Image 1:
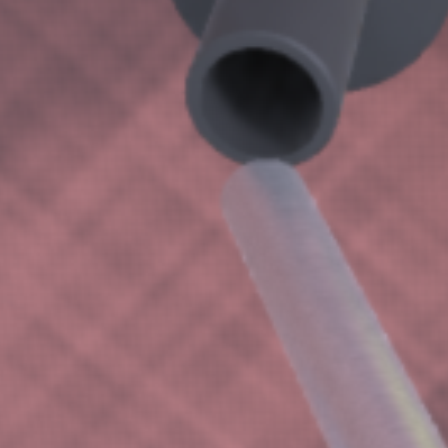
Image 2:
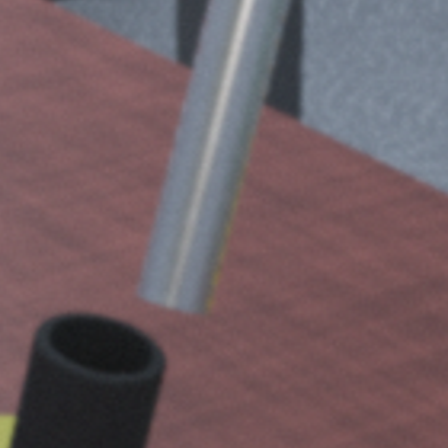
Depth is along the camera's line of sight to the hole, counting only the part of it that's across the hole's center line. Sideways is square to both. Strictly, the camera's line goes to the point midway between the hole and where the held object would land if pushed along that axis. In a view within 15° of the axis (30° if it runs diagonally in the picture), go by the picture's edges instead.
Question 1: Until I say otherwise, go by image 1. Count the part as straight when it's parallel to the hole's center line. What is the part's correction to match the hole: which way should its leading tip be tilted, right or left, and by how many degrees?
Right, 20 degrees

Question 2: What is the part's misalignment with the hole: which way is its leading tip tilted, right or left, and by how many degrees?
Left, 20 degrees

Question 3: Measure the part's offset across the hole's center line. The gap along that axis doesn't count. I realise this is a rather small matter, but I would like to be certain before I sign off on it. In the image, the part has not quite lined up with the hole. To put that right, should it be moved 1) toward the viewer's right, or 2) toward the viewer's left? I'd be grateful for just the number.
2

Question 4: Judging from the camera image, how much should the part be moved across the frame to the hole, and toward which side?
3 mm toward the left

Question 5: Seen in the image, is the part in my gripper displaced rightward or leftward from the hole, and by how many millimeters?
Rightward, 3 mm

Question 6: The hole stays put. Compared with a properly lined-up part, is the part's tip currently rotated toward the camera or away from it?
The tip is rotated 9° away from the camera.

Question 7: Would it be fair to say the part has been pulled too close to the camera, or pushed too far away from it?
pushed

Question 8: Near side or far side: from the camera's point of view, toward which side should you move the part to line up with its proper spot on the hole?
Near side
